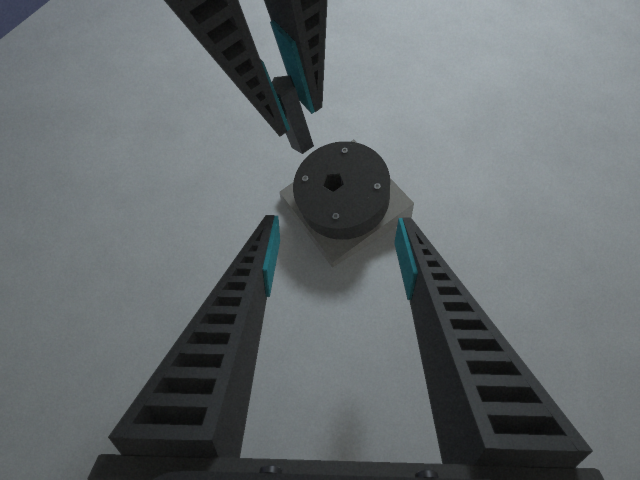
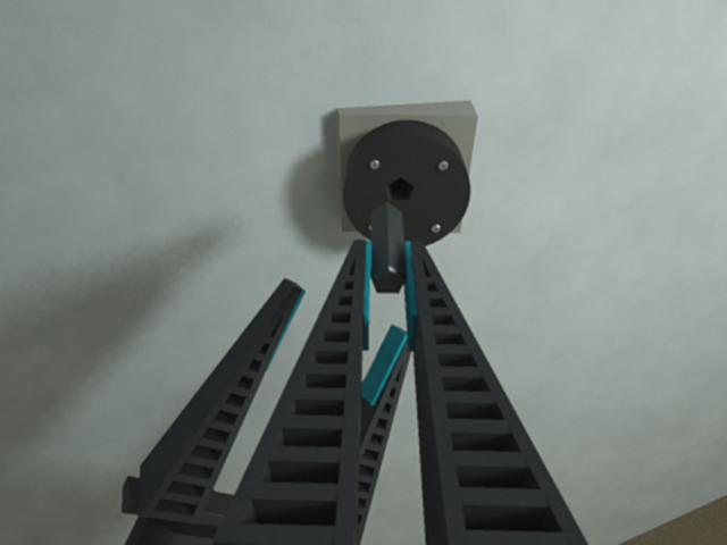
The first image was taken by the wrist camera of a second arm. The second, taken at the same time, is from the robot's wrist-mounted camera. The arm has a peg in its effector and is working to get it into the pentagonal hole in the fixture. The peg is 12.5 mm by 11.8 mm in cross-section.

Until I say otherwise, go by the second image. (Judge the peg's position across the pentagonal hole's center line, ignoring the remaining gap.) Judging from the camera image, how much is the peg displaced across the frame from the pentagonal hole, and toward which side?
6.6 mm toward the left
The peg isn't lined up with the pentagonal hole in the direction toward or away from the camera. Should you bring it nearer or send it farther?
Farther
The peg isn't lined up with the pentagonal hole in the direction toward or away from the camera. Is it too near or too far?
Too near
